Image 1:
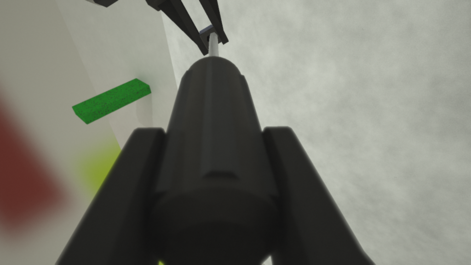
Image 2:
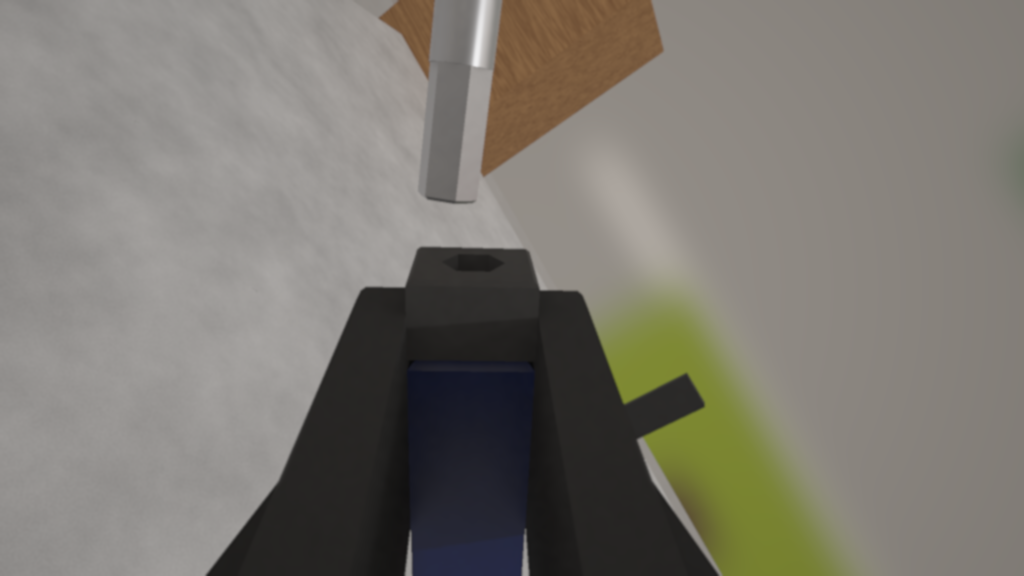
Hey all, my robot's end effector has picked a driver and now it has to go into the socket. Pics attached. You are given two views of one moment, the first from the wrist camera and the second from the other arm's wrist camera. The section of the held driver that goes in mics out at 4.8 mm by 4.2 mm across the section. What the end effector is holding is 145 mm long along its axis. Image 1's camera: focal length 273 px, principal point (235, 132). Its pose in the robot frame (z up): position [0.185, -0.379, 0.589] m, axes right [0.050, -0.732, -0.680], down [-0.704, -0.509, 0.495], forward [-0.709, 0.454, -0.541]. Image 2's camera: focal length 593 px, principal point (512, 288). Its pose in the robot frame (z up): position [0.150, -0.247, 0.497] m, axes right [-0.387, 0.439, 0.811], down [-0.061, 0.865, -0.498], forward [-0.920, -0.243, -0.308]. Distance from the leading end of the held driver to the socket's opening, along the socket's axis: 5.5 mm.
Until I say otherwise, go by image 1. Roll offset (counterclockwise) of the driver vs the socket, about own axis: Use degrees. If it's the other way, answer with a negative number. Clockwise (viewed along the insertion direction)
-12
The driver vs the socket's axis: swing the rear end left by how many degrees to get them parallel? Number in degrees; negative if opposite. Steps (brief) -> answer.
Tip at (213, 36)
50 mm back along its center line: (213, 60)
If it were straight, that would be at (219, 46)
The difference has a component of 6.0 px left
At about 2.31 px/mm, that's 6.0 / 2.31 = 2.6 mm
Its rear end leans asin(2.6 / 50) = 3° that way, so its tip points right
Final answer: -3
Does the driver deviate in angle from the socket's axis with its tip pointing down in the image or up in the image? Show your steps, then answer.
Tip at (213, 36)
50 mm back along its center line: (213, 60)
If it were straight, that would be at (219, 46)
The difference has a component of 14.2 px down in the image
At about 2.38 px/mm, that's 14.2 / 2.38 = 6.0 mm
Its rear end leans asin(6.0 / 50) = 7° that way, so its tip points up in the image
Final answer: up
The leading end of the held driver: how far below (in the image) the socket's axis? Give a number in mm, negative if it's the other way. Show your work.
Tip at (213, 36), socket at (210, 38)
Gap along the axis ≈ 5.5 mm
Pushed straight in, it lands at (213, 35)
Its miss has a component of 3.5 px up in the image
Scale that way ≈ 1.72 px/mm
Offset = 3.5 / 1.72 = 2.0 mm
Final answer: -2.0
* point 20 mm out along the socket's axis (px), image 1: (212, 42)
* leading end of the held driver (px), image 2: (446, 199)
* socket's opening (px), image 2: (473, 262)
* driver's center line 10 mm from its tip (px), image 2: (461, 66)
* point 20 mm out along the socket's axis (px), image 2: (478, 0)
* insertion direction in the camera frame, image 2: [-0.04, 0.94, 0.35]
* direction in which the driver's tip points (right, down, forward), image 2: [-0.14, 0.95, 0.26]
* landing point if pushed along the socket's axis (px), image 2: (446, 266)
